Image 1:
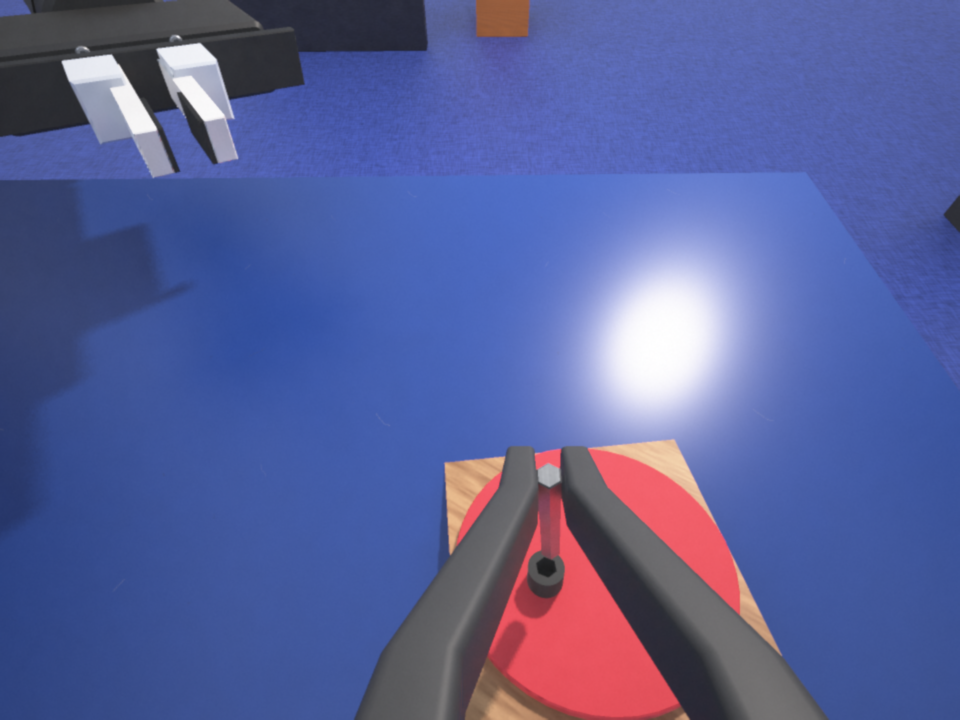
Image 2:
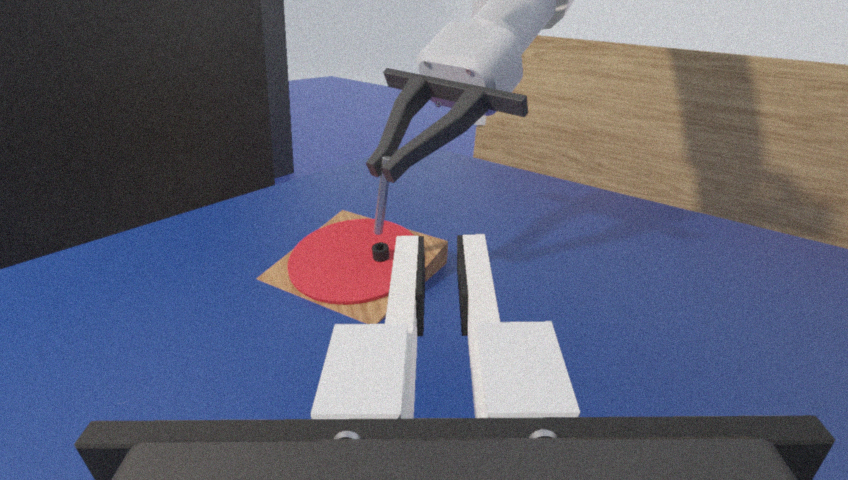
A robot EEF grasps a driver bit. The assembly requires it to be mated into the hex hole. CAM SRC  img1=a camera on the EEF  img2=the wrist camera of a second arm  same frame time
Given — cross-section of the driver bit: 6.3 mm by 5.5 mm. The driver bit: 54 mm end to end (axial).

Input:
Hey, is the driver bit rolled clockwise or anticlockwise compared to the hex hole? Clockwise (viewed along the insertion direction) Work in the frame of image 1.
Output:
clockwise

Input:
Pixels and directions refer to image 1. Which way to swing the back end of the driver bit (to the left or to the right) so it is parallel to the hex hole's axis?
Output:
right

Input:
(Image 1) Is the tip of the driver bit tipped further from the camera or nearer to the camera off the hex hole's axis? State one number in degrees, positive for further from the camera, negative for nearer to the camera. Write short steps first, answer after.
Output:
If it were straight, the driver bit would be seen about 30° from end-on
It's seen about 17° from end-on
Its back end leans 30 - 17 = 13° nearer to the camera, so its tip points further from the camera
Answer: +13

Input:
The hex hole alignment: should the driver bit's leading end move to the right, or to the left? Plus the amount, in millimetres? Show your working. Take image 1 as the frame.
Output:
Tip at (550, 549), hex hole at (546, 567)
Gap along the axis ≈ 11.3 mm
Pushed straight in, it lands at (548, 567)
Its miss has a component of 2.1 px to the right
Scale that way ≈ 3.18 px/mm
Offset = 2.1 / 3.18 = 0.7 mm
Answer: 0.7 mm left
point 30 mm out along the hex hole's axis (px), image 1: (551, 514)
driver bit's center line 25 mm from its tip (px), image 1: (549, 520)
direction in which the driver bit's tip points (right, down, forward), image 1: [0.10, 0.61, 0.79]
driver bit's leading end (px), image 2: (378, 233)
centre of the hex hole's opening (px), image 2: (380, 247)
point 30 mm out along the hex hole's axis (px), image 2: (375, 210)
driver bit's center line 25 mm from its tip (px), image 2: (382, 199)
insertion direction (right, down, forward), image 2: [0.04, 0.81, 0.59]
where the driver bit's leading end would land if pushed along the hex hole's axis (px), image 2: (379, 246)
